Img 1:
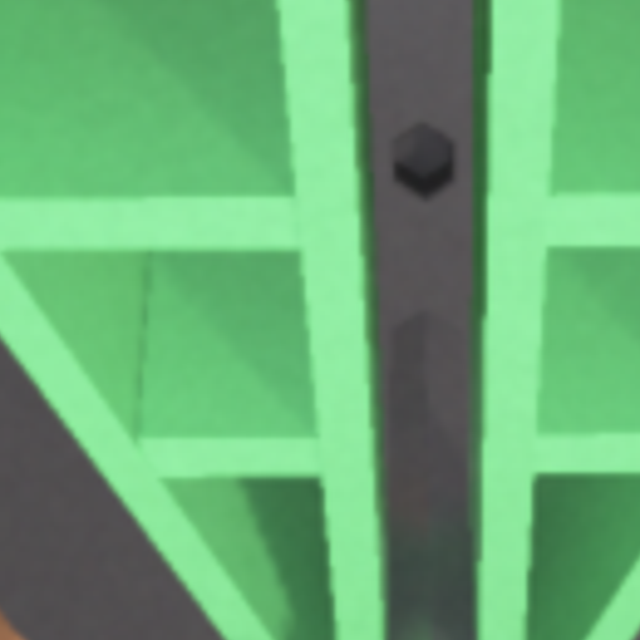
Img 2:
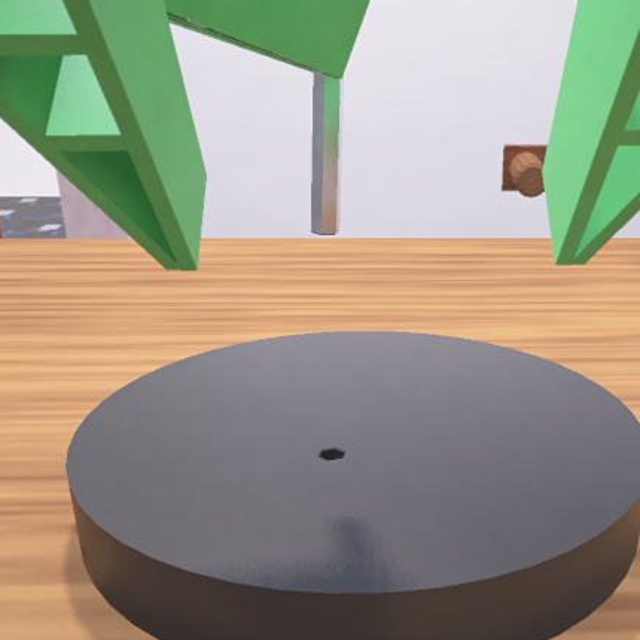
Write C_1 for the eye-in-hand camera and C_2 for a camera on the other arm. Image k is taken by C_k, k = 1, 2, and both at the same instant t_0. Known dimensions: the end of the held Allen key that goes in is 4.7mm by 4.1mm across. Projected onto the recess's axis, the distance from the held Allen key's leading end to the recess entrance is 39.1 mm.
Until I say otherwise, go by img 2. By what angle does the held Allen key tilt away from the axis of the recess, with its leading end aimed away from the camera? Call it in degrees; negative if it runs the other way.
-0.7
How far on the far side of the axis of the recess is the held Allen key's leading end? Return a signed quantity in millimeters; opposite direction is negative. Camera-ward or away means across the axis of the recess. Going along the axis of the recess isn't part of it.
0.0
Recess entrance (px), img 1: (423, 162)
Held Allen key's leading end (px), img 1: (426, 347)
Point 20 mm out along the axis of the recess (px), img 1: (424, 246)
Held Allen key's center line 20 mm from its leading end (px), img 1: (429, 505)
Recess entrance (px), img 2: (331, 453)
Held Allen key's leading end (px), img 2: (325, 232)
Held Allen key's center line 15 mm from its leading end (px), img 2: (327, 132)
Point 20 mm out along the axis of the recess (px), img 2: (328, 347)
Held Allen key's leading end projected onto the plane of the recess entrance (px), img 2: (331, 453)
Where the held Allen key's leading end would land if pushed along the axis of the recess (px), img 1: (423, 162)
